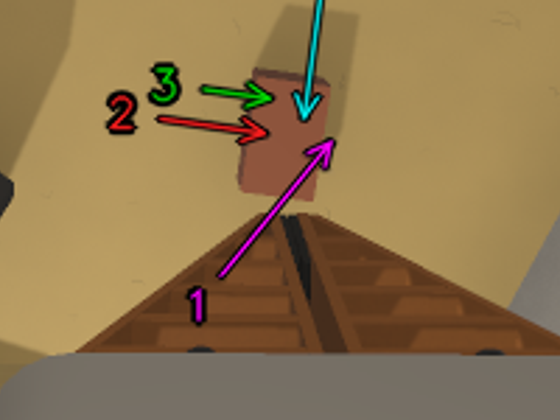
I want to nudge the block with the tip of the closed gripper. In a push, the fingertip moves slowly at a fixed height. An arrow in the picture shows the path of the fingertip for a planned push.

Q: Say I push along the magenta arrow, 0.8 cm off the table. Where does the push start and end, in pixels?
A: From (221, 275) to (330, 142)

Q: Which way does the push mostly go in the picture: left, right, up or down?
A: up

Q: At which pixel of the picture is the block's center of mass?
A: (282, 133)

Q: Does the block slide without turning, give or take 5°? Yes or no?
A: No
